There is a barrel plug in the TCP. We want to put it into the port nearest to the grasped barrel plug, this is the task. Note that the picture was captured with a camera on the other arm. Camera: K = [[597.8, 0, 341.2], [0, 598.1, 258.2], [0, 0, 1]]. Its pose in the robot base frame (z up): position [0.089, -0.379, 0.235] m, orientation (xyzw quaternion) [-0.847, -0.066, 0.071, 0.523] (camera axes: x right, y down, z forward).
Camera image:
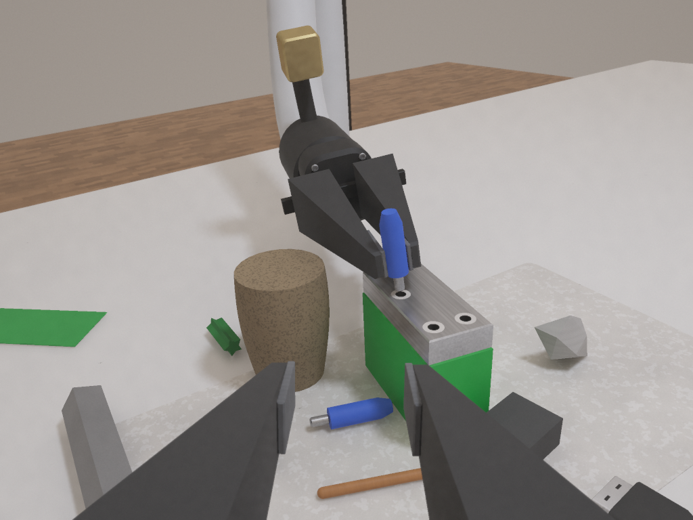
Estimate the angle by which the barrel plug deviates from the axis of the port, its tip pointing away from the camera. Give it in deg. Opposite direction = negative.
2
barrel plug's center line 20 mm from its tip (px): (395, 258)
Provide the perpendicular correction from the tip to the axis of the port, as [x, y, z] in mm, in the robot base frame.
[0.5, -1.2, 0.0]
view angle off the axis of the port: 60 degrees
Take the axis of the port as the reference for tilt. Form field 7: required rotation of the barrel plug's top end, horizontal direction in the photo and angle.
Right, 6°
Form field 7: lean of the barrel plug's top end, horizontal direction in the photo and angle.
Left, 6°
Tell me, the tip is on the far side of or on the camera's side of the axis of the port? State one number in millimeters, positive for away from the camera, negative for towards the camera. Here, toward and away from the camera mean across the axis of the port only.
1
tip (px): (400, 289)
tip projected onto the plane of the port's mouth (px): (400, 293)
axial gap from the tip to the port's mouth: 2 mm
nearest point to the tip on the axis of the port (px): (400, 290)
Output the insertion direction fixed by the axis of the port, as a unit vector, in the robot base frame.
[0.00, 0.00, -1.00]
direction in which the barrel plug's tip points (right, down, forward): [0.16, 0.87, 0.46]
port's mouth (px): (400, 294)
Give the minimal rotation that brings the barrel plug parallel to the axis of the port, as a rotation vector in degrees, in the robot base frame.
[-3, 6, 0]
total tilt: 7 degrees
